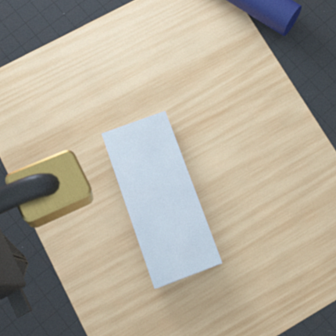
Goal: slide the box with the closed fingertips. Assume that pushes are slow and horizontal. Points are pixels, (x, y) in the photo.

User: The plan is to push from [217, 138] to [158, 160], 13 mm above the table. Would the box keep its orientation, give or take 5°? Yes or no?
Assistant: No
